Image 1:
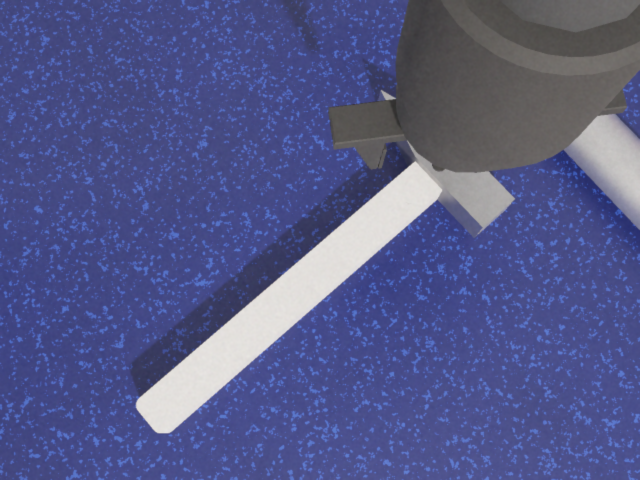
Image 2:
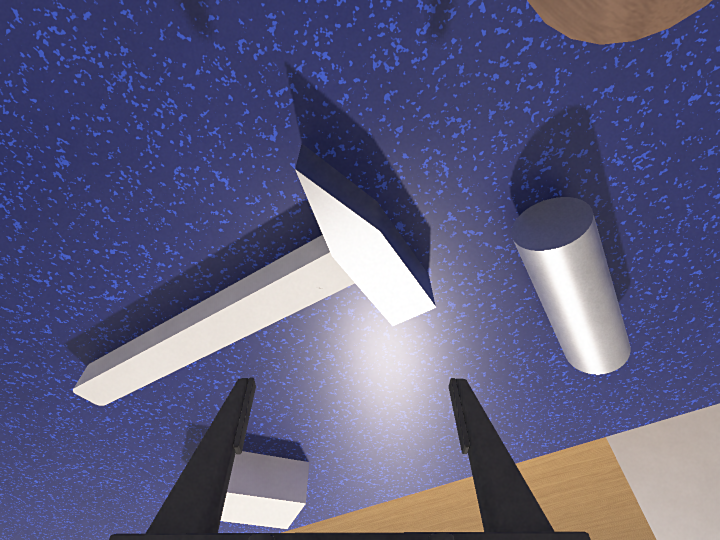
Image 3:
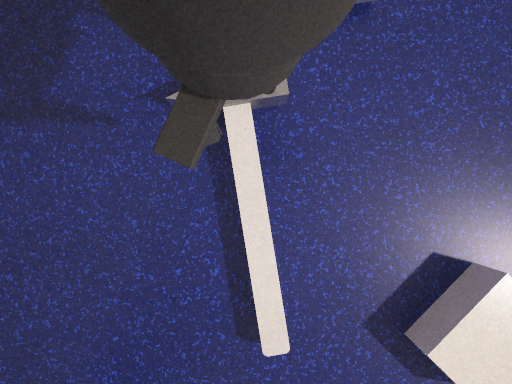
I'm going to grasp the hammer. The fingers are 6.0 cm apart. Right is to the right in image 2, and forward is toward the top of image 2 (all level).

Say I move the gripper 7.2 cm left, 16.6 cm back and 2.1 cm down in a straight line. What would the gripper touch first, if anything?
Nothing
